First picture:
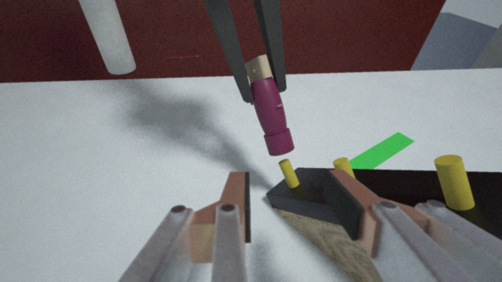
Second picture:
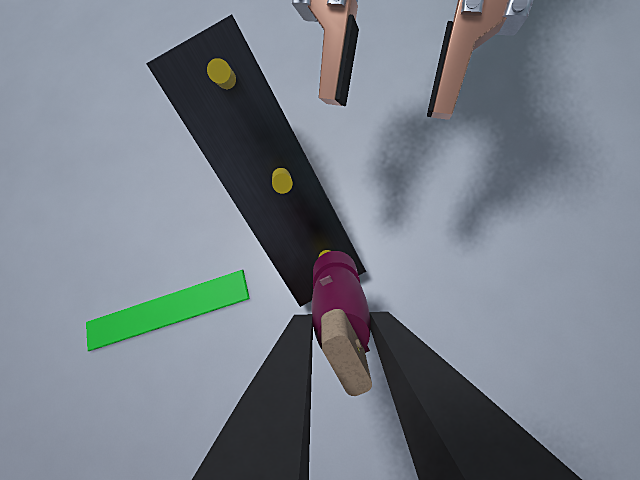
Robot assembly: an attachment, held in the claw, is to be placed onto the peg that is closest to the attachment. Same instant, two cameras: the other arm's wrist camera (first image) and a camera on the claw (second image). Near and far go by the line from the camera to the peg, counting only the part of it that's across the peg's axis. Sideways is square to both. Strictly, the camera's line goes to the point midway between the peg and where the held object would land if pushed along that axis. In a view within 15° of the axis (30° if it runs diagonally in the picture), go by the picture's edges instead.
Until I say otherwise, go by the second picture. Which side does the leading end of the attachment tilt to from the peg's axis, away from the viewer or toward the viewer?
away
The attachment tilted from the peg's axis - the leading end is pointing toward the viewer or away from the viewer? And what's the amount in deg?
4° away
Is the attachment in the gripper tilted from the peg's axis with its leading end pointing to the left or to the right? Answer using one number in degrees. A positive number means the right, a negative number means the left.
6
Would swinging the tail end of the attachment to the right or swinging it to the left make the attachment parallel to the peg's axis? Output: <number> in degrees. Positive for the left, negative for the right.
-6
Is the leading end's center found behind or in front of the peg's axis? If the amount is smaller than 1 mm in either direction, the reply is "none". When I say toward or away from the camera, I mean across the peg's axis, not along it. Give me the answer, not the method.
in front
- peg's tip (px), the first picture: (283, 161)
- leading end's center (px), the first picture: (281, 151)
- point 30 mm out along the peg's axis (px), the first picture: (269, 129)
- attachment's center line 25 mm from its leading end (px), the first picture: (273, 121)
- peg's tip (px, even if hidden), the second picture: (333, 273)
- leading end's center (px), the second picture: (334, 271)
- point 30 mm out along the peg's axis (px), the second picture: (344, 300)
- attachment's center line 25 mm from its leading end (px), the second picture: (337, 292)
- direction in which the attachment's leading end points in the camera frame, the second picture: [-0.01, -0.29, 0.96]
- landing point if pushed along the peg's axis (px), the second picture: (331, 263)
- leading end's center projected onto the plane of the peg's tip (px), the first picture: (286, 162)
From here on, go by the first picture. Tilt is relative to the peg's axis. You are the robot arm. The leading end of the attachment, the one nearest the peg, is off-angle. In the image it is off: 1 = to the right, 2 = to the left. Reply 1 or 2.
2
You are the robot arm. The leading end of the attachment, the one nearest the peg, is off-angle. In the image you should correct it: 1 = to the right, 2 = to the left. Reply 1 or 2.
1
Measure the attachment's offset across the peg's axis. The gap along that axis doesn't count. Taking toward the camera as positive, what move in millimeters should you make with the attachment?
-5.6 mm
